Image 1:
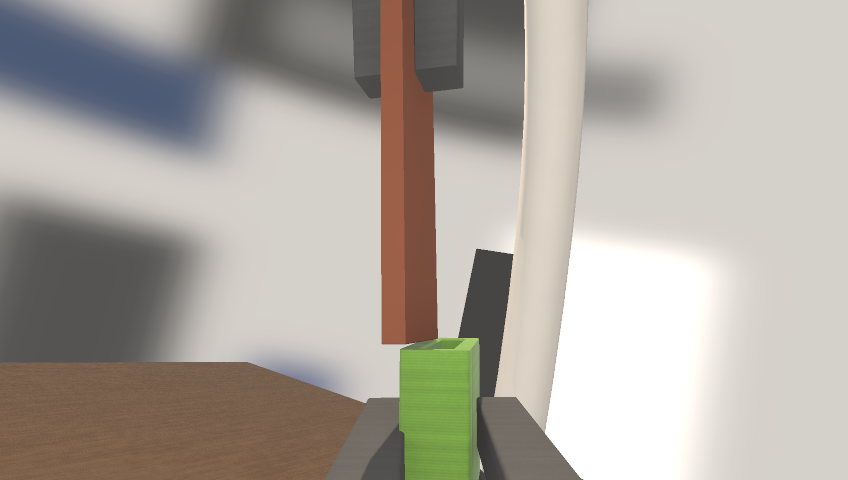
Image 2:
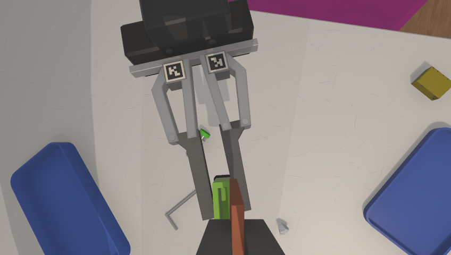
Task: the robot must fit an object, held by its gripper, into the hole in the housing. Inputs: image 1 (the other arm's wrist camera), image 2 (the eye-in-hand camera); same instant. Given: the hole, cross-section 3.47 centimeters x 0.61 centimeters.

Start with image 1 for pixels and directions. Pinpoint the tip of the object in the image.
(413, 341)

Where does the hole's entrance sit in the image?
(445, 342)

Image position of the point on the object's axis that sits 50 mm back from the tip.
(410, 130)

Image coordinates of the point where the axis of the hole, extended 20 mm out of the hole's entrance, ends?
(445, 258)

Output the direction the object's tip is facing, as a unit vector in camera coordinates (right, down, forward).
[0.02, 0.99, -0.16]

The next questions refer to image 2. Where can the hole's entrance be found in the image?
(224, 214)

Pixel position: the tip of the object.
(233, 203)

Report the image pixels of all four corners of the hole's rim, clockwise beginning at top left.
(217, 188), (226, 187), (230, 240), (221, 240)

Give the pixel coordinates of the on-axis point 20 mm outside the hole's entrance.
(222, 221)

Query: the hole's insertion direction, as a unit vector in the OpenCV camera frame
[0.03, 0.09, 1.00]

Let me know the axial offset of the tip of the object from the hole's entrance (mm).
1 mm

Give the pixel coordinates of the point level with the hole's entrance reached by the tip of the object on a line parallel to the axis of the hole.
(233, 203)

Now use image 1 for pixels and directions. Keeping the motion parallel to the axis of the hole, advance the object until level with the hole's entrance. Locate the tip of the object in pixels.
(413, 344)

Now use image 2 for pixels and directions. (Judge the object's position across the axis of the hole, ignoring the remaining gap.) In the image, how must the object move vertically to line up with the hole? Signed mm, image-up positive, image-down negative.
-7 mm

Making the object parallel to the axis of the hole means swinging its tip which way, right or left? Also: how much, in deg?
Right, 1.6°

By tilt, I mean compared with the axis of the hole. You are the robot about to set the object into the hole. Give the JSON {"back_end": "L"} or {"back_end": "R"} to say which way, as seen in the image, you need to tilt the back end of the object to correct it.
{"back_end": "L"}

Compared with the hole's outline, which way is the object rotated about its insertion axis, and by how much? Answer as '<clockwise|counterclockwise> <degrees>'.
clockwise 3.7

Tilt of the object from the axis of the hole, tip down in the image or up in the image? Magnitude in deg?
Up, 1.5°
